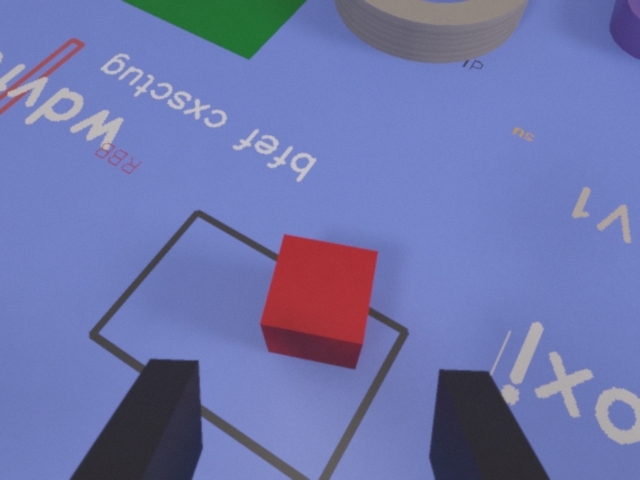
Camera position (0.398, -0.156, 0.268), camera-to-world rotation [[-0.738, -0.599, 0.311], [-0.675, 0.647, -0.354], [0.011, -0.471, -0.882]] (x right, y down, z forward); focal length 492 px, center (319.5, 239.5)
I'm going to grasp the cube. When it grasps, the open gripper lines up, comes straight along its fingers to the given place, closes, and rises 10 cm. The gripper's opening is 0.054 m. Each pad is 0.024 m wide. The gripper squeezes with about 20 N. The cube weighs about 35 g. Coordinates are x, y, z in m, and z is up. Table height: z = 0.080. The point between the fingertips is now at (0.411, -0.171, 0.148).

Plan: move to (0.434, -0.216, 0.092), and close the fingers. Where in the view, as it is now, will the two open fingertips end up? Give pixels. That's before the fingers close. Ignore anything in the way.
(280, 296) and (422, 301)

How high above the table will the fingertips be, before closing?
0.012 m

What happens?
A finger hits the cube on the way in.

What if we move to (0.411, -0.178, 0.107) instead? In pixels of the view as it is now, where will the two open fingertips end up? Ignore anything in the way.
(246, 409) and (419, 415)
